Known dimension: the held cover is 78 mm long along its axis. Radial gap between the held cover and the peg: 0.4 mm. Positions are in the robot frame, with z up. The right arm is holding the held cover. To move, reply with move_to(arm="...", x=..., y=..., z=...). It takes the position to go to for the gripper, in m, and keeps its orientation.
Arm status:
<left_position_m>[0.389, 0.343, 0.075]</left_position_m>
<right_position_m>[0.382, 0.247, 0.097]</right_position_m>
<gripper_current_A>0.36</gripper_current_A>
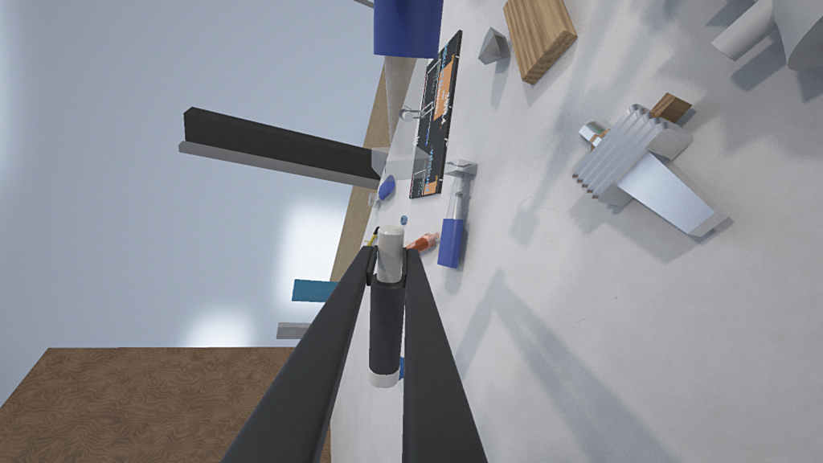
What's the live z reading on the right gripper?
0.097 m

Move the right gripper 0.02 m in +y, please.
move_to(arm="right", x=0.382, y=0.267, z=0.097)
